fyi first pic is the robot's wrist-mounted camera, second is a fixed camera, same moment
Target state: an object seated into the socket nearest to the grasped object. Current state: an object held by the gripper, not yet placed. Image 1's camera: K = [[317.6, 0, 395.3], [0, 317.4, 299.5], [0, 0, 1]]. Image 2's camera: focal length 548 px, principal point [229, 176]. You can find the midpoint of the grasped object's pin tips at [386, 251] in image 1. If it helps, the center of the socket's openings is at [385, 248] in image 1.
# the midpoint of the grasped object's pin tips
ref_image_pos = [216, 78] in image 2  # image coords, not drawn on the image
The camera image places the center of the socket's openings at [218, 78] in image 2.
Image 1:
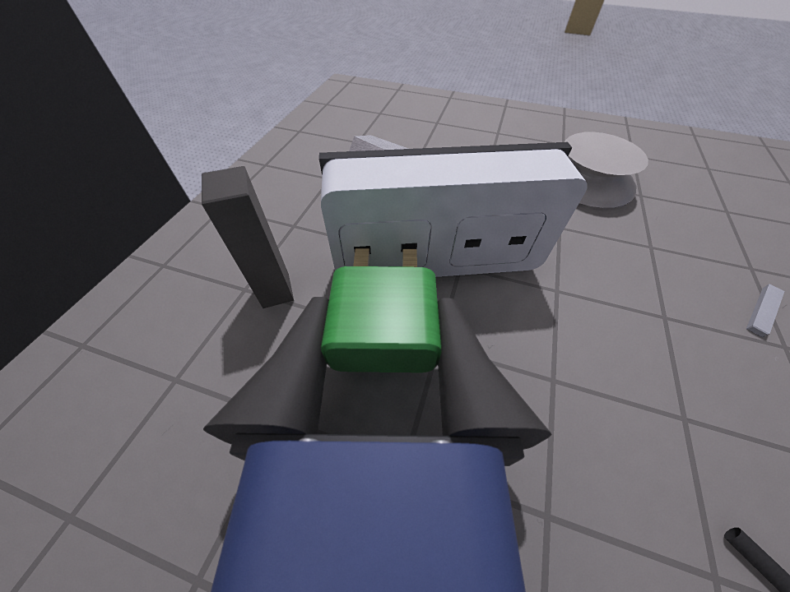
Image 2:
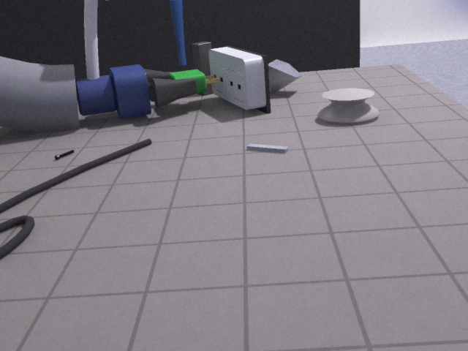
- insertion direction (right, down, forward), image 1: [-0.10, -0.81, 0.58]
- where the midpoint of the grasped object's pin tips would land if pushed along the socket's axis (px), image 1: [385, 248]
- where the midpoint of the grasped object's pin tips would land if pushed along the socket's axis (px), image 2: [218, 78]
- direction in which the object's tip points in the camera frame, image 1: [0.01, -0.81, 0.58]
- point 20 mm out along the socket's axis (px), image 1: [389, 281]

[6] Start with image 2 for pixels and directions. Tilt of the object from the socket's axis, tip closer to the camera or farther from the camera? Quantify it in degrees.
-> closer, 6°
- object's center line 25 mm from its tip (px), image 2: [197, 81]
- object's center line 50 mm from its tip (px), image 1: [382, 347]
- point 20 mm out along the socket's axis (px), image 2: [202, 80]

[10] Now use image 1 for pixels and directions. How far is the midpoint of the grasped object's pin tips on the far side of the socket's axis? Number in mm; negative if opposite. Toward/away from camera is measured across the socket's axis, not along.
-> -0.2
